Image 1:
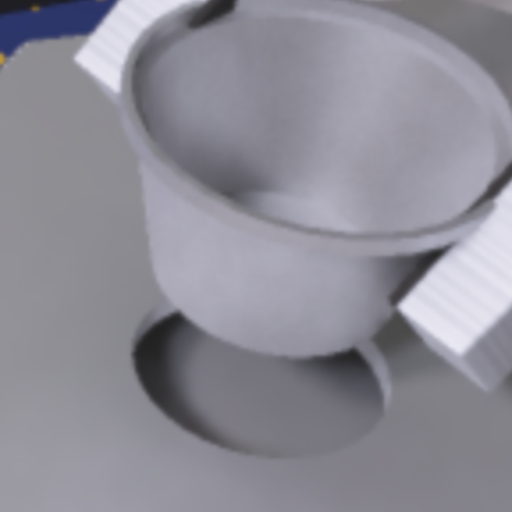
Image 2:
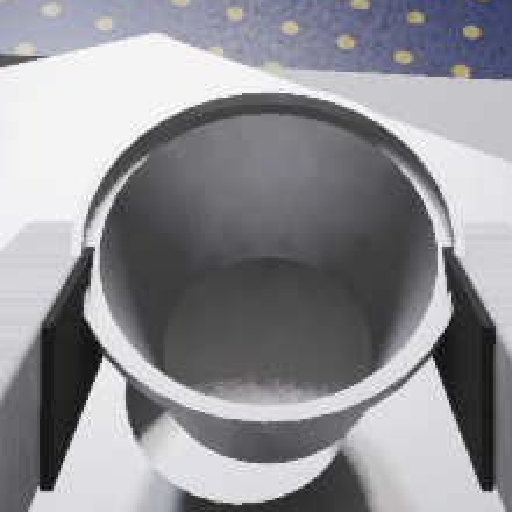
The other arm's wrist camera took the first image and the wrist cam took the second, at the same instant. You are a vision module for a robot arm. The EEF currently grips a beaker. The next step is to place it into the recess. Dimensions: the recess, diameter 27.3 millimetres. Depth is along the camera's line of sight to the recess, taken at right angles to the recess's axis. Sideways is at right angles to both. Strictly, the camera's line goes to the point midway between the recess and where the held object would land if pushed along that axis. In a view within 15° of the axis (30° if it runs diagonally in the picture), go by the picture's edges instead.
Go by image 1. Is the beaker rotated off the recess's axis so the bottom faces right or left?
left

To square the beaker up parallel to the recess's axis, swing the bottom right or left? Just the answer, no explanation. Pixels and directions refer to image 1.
right

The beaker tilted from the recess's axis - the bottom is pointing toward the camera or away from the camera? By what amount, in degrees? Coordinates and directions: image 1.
1° away

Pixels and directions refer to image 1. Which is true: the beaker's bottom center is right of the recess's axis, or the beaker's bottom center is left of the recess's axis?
left

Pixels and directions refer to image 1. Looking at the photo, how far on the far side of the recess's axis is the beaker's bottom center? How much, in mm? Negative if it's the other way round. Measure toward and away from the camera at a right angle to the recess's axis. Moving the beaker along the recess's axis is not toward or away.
+3.0

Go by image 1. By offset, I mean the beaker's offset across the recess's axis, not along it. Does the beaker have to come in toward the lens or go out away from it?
in
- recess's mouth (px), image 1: [260, 366]
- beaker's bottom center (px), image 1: [272, 270]
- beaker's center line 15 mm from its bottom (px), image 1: [304, 162]
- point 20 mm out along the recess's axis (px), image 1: [295, 225]
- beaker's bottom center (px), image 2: [267, 352]
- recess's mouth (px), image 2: [240, 386]
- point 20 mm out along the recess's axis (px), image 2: [247, 291]
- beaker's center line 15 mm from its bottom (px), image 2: [268, 275]
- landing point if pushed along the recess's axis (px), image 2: [262, 401]
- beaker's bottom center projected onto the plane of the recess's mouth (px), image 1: [253, 345]

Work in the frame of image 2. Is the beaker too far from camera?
No
